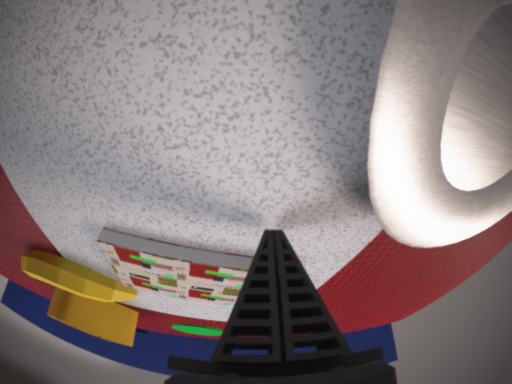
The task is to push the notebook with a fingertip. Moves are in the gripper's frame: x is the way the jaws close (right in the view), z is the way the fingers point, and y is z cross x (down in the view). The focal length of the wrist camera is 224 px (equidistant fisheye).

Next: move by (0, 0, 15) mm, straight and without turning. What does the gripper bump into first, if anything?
The table

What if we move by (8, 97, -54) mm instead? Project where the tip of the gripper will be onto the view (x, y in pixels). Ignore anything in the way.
(276, 353)

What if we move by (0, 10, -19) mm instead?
(273, 275)

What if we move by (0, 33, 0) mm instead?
(269, 263)
